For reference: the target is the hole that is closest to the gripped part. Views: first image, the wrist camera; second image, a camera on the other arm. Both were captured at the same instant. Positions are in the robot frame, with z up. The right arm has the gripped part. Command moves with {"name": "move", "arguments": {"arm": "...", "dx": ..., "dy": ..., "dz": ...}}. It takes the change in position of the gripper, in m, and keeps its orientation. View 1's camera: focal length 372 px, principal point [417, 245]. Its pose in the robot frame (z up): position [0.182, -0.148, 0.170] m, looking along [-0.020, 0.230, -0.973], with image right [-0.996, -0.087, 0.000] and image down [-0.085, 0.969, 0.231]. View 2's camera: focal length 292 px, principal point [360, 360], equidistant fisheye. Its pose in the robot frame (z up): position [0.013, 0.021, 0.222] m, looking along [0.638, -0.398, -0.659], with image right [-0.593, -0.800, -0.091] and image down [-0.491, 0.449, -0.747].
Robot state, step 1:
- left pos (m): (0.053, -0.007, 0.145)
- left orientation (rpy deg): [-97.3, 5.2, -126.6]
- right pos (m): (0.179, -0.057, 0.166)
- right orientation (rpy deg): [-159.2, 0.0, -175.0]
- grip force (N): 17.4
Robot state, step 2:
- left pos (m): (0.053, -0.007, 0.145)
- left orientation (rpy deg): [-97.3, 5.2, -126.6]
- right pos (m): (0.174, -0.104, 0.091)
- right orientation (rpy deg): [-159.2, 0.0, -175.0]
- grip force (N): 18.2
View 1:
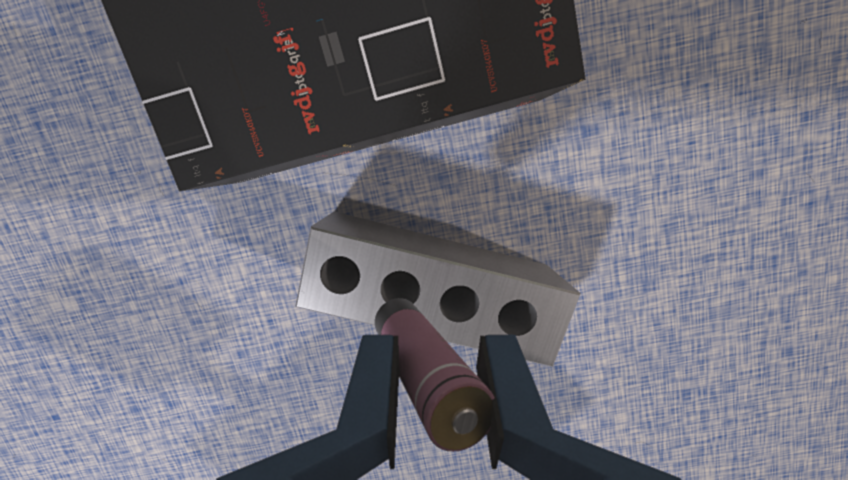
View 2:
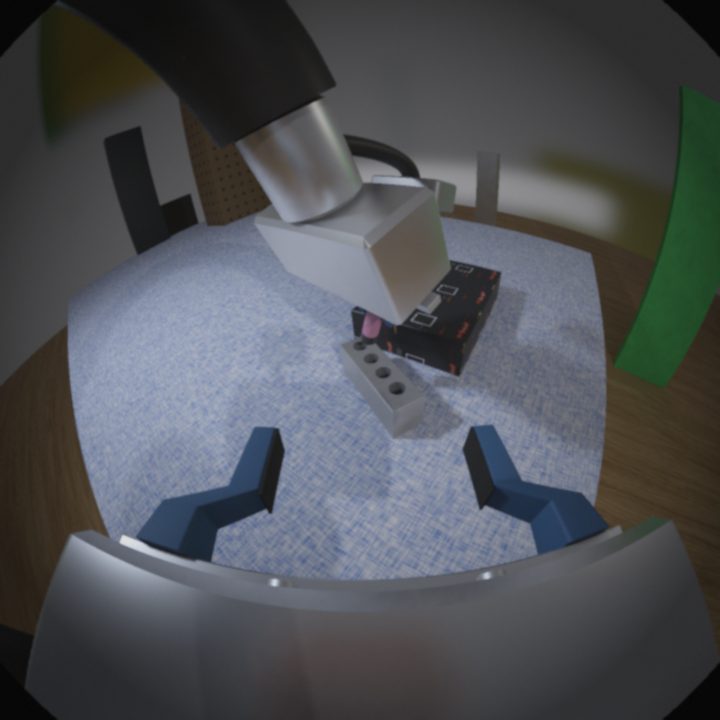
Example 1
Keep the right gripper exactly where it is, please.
{"name": "move", "arguments": {"arm": "right", "dx": 0.000, "dy": 0.000, "dz": 0.000}}

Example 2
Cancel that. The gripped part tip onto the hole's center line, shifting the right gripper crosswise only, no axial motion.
{"name": "move", "arguments": {"arm": "right", "dx": 0.000, "dy": -0.001, "dz": 0.000}}
